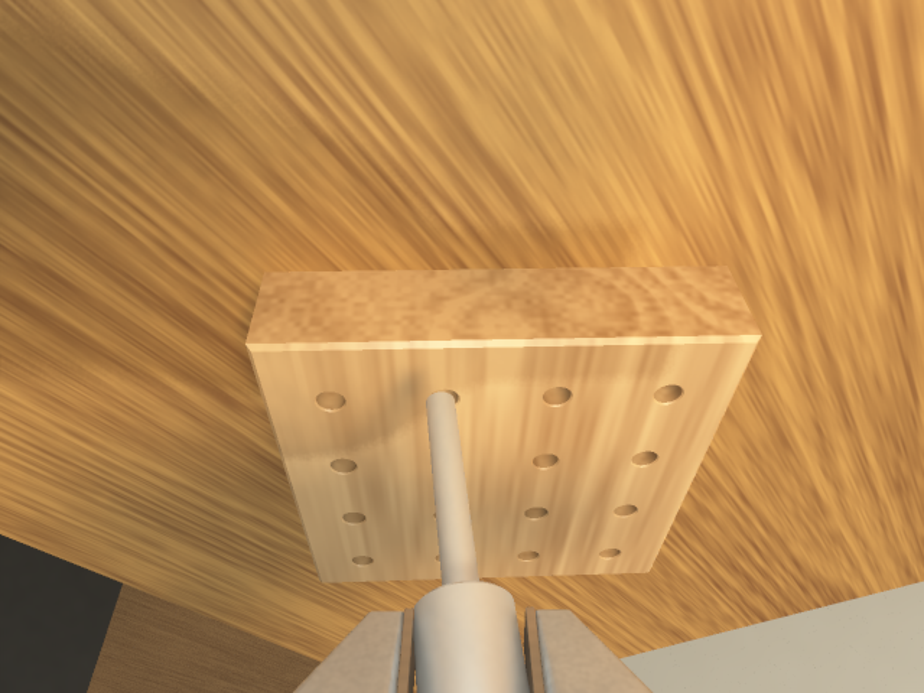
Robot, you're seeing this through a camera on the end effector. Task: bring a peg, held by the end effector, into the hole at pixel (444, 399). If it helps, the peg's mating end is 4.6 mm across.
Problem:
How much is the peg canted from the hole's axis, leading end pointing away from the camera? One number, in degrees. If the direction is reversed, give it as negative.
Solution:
5

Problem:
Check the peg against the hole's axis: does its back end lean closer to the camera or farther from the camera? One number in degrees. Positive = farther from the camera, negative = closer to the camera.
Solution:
-5

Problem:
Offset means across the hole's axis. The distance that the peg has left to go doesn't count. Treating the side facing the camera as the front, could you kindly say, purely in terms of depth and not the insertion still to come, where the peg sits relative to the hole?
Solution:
In front of it

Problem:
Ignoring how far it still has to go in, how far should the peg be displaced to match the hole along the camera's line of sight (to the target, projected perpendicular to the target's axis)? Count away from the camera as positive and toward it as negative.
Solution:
+19 mm

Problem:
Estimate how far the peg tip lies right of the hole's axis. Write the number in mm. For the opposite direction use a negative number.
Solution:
-1

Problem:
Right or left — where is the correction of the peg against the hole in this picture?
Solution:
Right

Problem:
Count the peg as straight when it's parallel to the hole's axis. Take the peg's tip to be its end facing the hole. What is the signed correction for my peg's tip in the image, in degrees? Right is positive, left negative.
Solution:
4°
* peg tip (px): (440, 402)
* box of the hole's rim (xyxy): [430, 390, 458, 408]
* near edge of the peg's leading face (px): (439, 392)
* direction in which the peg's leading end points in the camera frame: [-0.11, -0.65, 0.75]
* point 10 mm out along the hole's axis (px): (445, 440)
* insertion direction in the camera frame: [-0.04, -0.72, 0.70]
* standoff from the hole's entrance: 17 mm
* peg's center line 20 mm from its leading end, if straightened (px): (442, 514)
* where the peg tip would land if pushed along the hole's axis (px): (438, 329)
